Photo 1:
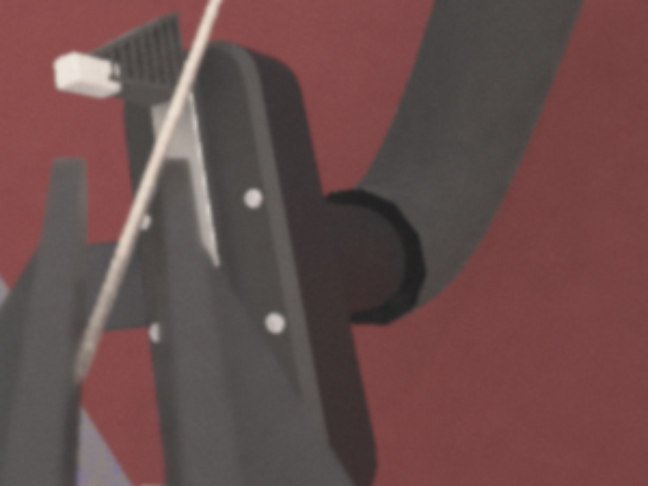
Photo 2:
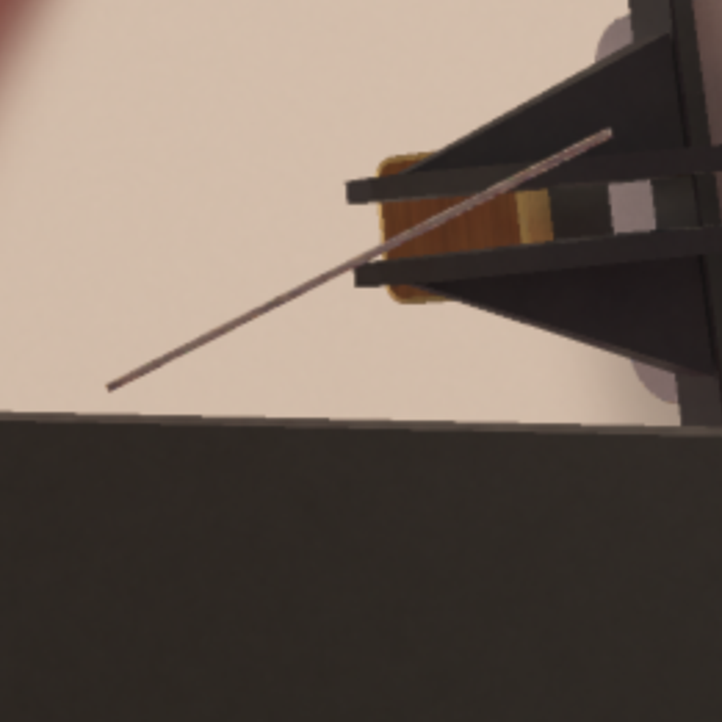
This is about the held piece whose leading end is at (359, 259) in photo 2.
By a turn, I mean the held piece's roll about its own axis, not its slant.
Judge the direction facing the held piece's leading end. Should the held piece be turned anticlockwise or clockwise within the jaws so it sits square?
clockwise
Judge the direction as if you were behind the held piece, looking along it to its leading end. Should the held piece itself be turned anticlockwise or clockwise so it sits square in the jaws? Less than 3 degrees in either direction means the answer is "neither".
anticlockwise
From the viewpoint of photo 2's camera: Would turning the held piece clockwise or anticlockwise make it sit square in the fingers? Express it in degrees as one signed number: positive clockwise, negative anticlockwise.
21
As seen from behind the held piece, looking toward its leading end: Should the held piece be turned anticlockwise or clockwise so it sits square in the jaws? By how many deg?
anticlockwise, 21 degrees
